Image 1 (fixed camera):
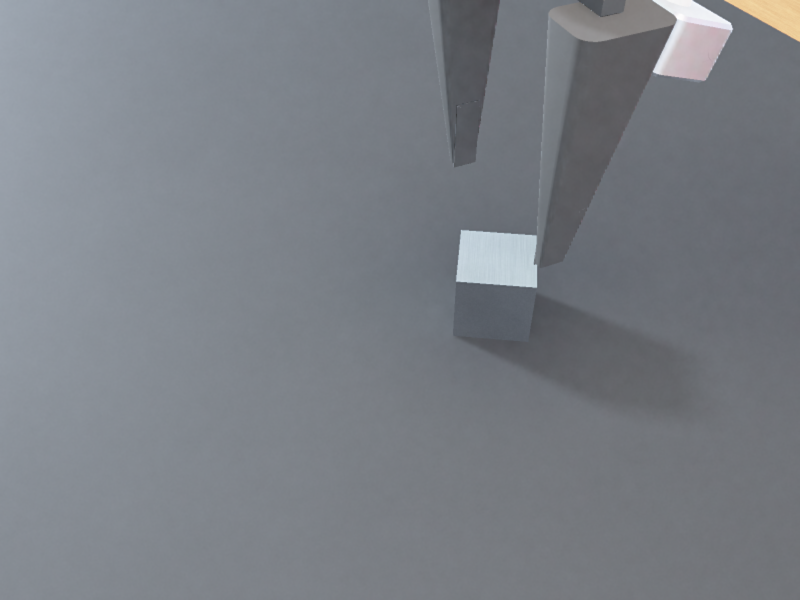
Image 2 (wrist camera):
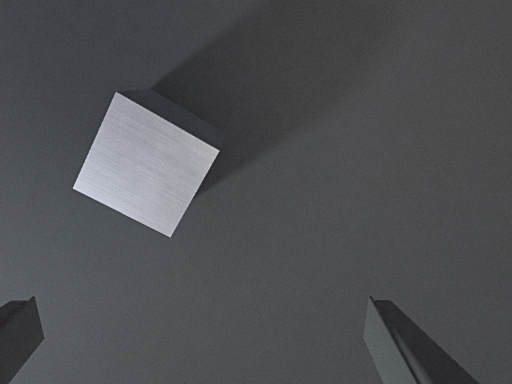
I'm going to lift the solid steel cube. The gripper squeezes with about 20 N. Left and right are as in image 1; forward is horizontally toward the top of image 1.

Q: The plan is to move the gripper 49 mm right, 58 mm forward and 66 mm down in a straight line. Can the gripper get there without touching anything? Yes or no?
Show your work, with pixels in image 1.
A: Path of the gripper's tip: (502, 209) to (571, 237)
Height above the table: 100 mm to 34 mm
Nothing is in the way.
Answer: Yes
